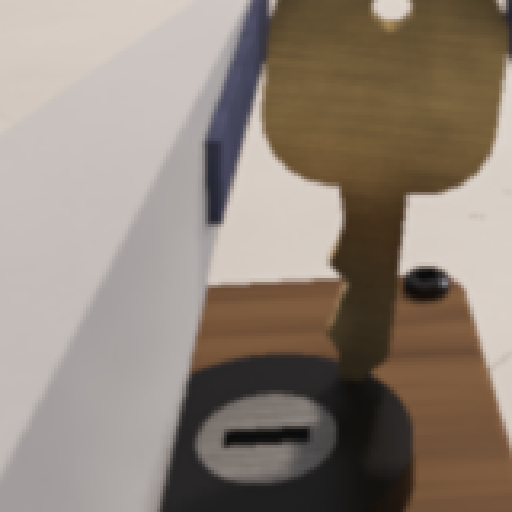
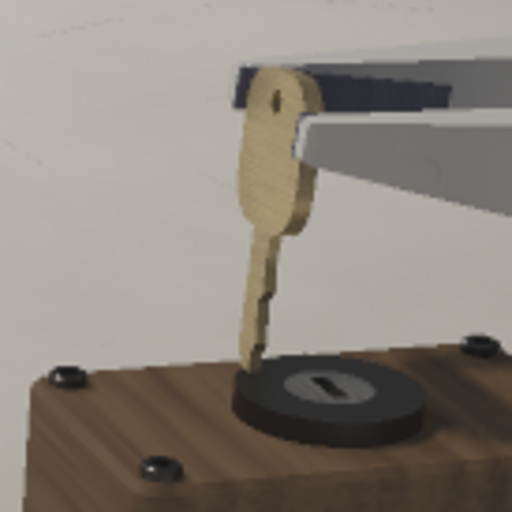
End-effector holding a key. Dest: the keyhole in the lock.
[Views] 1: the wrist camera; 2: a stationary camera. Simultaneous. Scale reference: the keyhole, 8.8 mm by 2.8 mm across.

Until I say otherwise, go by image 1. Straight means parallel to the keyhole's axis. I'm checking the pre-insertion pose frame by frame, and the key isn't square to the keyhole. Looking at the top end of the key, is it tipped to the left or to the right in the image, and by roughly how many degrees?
To the right, about 7°
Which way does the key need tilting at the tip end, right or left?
Right
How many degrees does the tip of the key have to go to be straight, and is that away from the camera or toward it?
6°, toward the camera
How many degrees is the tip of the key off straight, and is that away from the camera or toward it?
6°, away from the camera
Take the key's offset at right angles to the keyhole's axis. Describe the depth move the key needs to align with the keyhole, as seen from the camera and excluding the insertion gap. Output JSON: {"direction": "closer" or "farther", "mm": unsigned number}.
{"direction": "closer", "mm": 9.3}
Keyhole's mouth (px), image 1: (267, 436)
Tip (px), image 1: (349, 373)
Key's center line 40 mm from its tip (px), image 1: (389, 27)
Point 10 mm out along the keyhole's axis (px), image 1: (264, 340)
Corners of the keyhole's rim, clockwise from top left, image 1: (224, 430), (310, 425), (311, 442), (222, 448)
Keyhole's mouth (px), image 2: (329, 387)
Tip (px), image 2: (250, 369)
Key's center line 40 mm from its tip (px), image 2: (283, 117)
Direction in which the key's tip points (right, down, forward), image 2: [-0.09, 0.97, 0.23]
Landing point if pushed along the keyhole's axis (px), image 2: (250, 372)
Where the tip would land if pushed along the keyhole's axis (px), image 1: (349, 376)
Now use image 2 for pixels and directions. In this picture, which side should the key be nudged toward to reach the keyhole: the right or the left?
It should be nudged toward the right.
